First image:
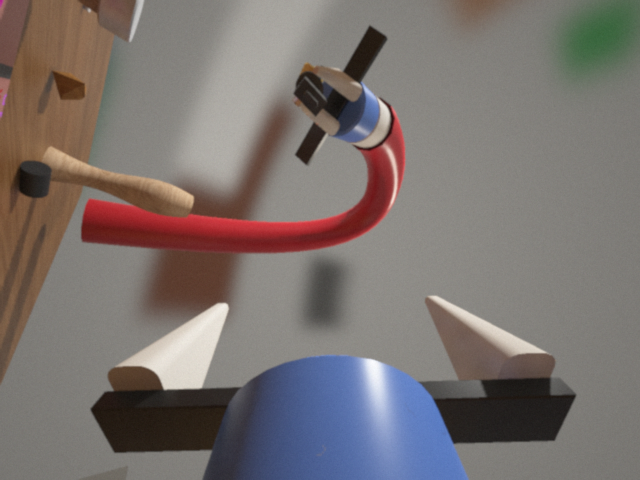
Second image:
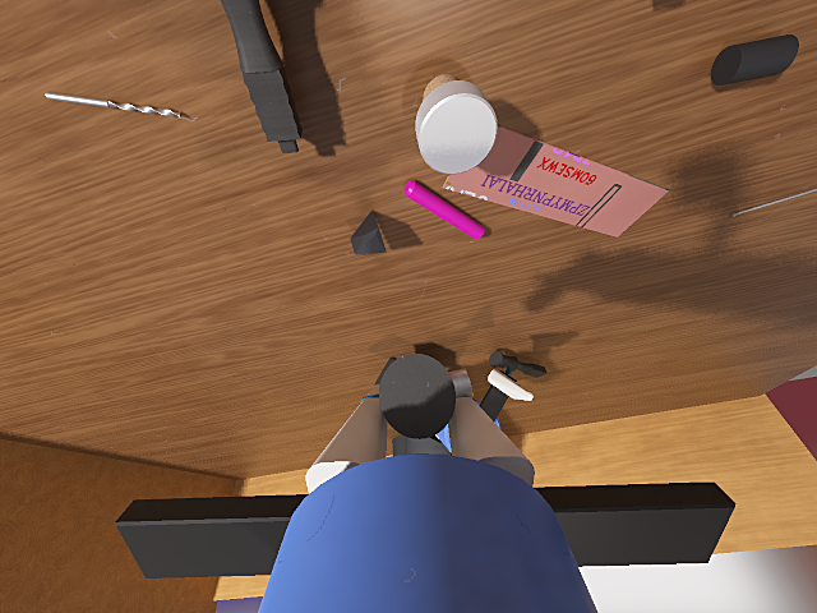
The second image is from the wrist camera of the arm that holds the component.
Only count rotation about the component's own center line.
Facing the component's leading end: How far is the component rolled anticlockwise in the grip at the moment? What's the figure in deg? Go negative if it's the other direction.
-11
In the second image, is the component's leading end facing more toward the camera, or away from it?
away
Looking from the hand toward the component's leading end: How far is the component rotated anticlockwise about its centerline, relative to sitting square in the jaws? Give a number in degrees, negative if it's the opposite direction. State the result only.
+11
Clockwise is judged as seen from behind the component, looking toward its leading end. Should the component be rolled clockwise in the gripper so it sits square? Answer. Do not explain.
yes
